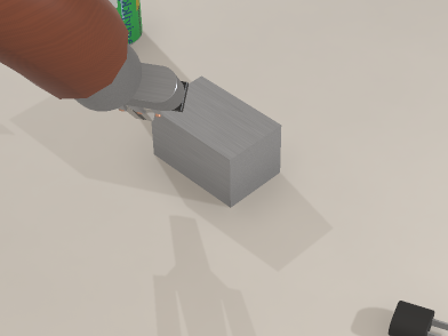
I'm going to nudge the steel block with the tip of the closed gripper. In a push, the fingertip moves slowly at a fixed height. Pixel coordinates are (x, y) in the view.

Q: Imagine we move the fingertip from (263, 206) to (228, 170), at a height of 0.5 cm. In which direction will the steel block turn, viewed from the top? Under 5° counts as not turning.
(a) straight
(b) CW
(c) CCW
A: a
